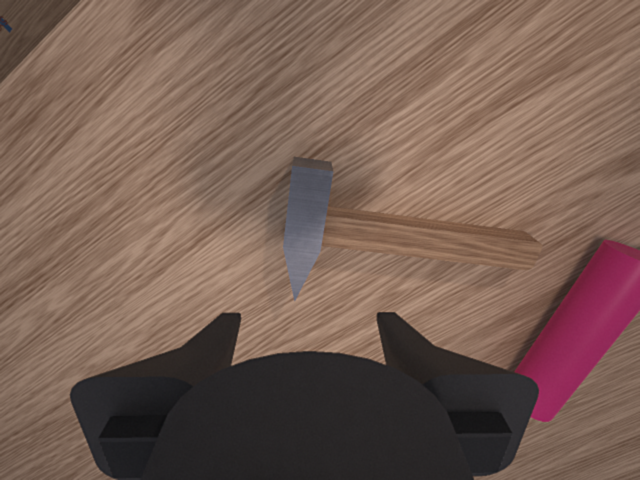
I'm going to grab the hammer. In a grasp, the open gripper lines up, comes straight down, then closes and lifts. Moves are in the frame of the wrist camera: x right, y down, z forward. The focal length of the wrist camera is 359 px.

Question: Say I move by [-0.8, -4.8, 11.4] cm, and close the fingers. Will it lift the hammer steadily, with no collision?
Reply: Yes

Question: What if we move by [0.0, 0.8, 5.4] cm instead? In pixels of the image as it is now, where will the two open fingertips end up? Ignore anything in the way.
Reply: [265, 309] and [358, 308]

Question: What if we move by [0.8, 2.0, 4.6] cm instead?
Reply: [280, 339] and [378, 339]
